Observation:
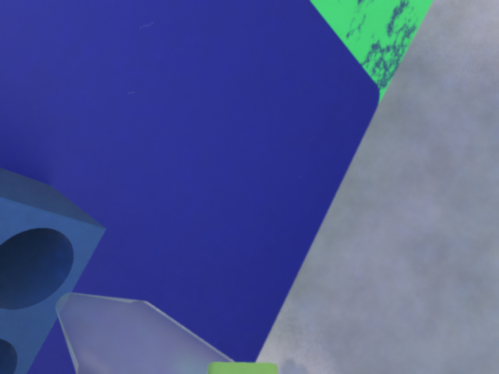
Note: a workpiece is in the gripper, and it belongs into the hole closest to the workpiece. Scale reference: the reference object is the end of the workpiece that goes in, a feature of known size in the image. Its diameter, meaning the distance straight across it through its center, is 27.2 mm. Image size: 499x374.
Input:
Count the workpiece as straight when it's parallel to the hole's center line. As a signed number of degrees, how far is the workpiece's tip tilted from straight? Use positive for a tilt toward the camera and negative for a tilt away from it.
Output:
+5°
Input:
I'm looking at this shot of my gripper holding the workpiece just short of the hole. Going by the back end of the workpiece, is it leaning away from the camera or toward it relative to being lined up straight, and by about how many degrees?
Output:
Away from the camera, 5°
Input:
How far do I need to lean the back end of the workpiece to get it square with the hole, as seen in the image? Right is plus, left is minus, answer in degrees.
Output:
-6°
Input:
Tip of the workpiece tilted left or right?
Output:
Left
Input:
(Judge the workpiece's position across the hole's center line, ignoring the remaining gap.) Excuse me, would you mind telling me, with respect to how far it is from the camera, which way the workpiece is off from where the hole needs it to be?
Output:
Too far from the camera
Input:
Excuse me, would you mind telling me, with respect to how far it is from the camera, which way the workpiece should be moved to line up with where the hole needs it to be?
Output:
Nearer the camera
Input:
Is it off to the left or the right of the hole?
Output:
right
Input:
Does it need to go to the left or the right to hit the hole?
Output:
left
